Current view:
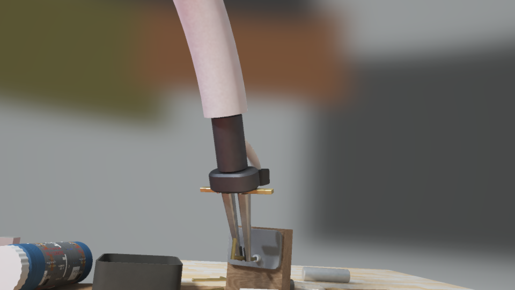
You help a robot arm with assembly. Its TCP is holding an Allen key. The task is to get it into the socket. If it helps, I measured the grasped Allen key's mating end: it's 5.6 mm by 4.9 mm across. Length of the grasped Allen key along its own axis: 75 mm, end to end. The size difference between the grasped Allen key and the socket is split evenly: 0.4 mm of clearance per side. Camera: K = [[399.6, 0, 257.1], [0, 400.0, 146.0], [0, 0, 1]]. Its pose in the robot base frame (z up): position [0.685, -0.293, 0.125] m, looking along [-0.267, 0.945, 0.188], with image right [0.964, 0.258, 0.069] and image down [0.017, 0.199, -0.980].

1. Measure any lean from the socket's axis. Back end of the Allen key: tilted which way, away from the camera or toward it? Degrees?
Toward the camera, 2.2°

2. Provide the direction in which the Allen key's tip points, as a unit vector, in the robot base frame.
[0.15, 0.99, -0.09]

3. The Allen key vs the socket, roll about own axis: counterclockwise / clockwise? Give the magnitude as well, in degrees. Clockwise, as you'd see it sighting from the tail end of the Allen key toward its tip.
Hard to tell from this view: probably between 28.0 degrees clockwise and 42.0 degrees counterclockwise. A closer look or another angle would help.

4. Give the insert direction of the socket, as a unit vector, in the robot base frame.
[0.17, 0.99, 0.00]

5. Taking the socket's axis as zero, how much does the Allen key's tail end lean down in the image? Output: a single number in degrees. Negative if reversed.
-4.6

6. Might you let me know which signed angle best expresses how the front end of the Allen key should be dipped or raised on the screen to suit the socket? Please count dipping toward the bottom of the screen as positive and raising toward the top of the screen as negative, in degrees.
-4.6°

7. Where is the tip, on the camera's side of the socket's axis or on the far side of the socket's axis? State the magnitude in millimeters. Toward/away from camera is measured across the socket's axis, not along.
0.7 mm to the far side
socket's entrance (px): (255, 258)

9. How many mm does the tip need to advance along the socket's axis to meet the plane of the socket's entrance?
Unclear from this far: about 0 to 59 mm. A closer look would settle it.
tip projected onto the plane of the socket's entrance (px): (255, 259)
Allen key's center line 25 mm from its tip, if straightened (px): (246, 260)
